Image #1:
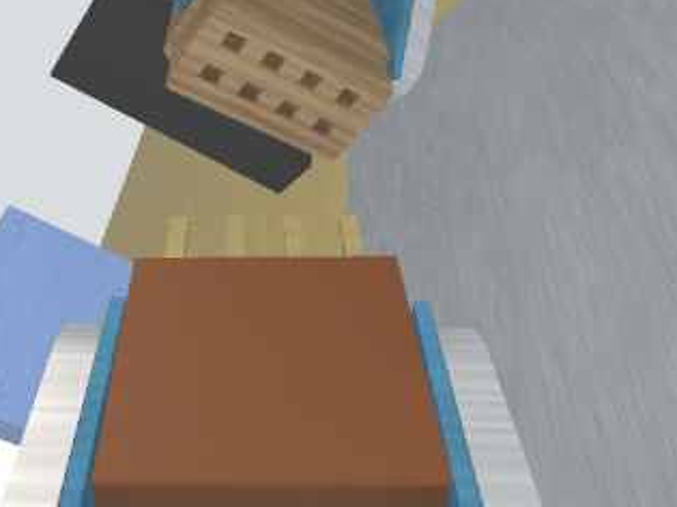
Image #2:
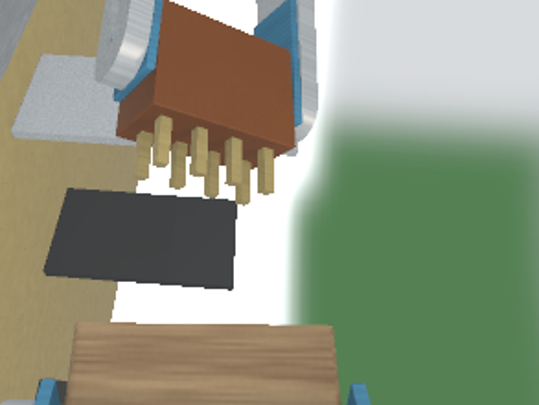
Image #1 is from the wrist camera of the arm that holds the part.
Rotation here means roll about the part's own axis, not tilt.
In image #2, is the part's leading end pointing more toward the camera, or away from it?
Toward
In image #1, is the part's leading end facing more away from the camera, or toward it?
Away
